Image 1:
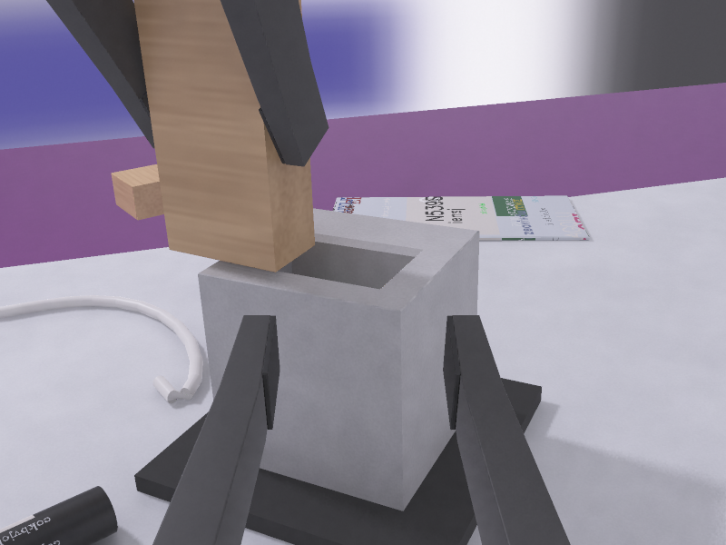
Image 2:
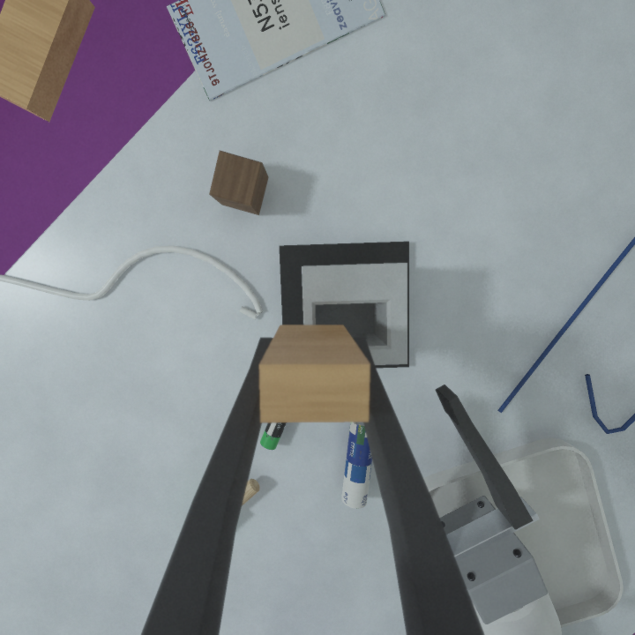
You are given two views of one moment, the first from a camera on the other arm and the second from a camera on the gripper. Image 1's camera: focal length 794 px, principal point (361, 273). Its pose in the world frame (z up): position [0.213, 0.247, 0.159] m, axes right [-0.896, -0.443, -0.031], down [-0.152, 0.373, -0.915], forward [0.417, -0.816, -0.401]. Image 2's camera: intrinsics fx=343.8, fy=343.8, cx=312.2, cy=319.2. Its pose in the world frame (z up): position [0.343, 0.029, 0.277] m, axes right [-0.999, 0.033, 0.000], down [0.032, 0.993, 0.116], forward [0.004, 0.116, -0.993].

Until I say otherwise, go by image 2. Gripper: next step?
Move the held component 24.4 mm right and 9.7 mm up in the image. Then guide it straight in.
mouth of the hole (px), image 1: (329, 256)
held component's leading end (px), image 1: (242, 247)
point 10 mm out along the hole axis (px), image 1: (327, 224)
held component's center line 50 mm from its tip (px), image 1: (225, 78)
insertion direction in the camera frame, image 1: [0.03, 0.92, 0.40]
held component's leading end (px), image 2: (311, 342)
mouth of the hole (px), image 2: (351, 325)
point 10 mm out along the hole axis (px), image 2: (353, 328)
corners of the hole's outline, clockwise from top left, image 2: (315, 304), (387, 302), (387, 346), (316, 348)
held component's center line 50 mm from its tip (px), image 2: (313, 363)
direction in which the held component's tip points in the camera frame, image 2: [-0.02, -0.14, 0.99]
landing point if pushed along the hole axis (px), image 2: (311, 341)
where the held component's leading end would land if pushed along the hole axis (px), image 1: (242, 255)
